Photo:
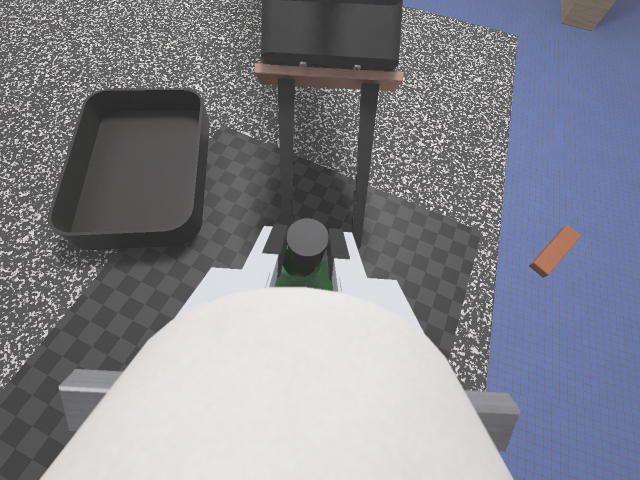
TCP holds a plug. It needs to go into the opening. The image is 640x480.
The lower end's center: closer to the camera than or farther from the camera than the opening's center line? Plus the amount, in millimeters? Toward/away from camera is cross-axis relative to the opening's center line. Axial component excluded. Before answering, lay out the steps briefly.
Lower end at (306,253), opening at (300,260)
Gap along the axis ≈ 7.7 mm
Pushed straight in, it lands at (306,258)
Its miss has a component of 2.0 px farther from the camera
Scale that way ≈ 1.47 px/mm
Offset = 2.0 / 1.47 = 1.4 mm
Answer: 1.4 mm farther

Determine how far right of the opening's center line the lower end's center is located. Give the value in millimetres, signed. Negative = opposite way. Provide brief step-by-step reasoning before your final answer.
Lower end at (306,253), opening at (300,260)
Gap along the axis ≈ 7.7 mm
Pushed straight in, it lands at (306,258)
Its miss has a component of 5.8 px right
Scale that way ≈ 1.59 px/mm
Offset = 5.8 / 1.59 = 3.6 mm
Answer: 3.6

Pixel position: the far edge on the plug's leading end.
(307,238)

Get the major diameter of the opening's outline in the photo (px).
36

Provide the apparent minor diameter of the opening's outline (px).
33

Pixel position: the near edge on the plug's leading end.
(305,269)

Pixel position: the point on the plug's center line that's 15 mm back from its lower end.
(307,243)

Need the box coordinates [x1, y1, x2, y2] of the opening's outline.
[282, 244, 317, 277]

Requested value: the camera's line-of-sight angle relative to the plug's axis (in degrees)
23

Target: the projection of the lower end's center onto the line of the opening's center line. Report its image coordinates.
(300,255)

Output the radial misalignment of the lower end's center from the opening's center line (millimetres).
3.9
